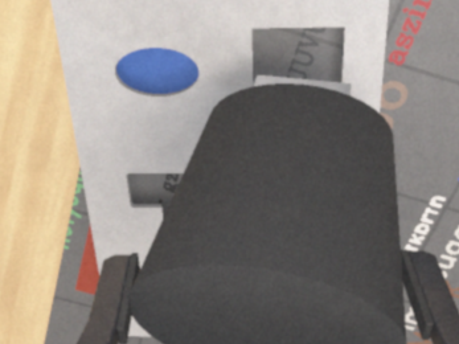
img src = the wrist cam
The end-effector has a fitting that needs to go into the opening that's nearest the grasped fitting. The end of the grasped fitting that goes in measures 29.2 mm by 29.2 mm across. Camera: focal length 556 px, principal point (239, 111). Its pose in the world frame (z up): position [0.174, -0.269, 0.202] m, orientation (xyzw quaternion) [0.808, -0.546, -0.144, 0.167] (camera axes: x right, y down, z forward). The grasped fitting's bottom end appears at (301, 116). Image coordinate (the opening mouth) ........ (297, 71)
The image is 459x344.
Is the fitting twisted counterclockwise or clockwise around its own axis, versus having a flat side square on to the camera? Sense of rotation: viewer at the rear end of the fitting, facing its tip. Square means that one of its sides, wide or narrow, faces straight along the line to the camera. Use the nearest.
counterclockwise
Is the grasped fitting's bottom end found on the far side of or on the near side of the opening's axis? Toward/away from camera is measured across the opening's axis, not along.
far side
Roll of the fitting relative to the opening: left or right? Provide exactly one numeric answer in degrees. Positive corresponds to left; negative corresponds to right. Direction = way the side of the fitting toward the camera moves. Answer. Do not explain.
-2.4
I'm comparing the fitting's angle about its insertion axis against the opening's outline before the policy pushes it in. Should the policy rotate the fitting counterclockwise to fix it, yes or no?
Yes.
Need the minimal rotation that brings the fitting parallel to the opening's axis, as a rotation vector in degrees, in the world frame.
[5, 9, 0]
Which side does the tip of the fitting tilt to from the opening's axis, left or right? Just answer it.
right
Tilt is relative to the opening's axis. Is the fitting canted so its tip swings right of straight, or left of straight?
Right
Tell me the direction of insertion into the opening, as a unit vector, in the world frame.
[0.00, 0.00, -1.00]
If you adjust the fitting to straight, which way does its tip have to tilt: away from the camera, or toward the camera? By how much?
Away from the camera, 5.5 degrees
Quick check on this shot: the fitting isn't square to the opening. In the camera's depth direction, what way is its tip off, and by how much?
Toward the camera, 5.5°
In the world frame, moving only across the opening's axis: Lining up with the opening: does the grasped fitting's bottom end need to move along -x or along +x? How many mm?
+x, 4.8 mm
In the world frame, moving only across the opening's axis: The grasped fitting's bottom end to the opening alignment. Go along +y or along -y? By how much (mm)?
+y, 2.1 mm
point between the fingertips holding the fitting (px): (269, 258)
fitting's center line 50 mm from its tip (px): (281, 221)
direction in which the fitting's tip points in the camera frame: [0.19, -0.52, 0.83]
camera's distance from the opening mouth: 20.7 cm
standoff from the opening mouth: 27.6 mm
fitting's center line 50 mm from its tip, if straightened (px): (311, 204)
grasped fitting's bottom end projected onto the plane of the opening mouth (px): (297, 84)
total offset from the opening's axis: 5.2 mm
